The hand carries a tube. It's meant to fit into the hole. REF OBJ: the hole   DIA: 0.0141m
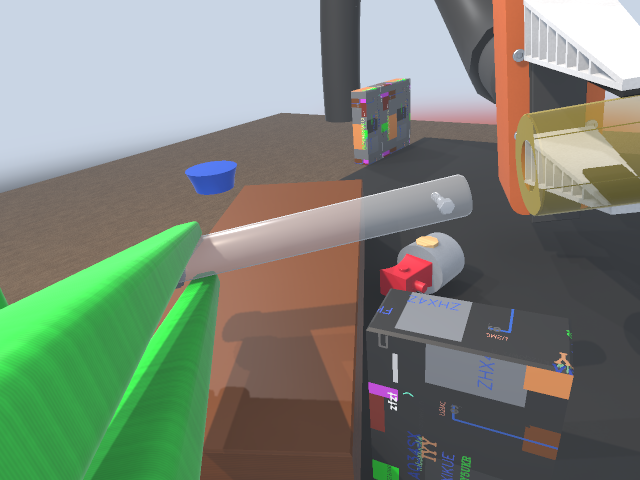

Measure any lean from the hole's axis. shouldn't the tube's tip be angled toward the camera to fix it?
yes

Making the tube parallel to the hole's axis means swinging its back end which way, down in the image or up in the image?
up

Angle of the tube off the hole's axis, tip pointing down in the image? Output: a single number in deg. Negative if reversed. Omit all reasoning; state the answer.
-5.3

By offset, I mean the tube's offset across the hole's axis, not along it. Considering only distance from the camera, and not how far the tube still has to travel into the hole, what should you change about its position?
Move it farther from the camera

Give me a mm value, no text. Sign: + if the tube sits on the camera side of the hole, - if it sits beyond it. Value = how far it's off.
4
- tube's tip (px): (465, 194)
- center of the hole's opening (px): (528, 166)
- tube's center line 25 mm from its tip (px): (375, 215)
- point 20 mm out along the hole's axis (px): (451, 177)
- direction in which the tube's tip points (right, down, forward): [0.97, -0.23, -0.07]
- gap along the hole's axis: 17 mm
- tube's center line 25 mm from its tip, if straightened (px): (373, 207)
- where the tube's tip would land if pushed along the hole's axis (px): (534, 184)
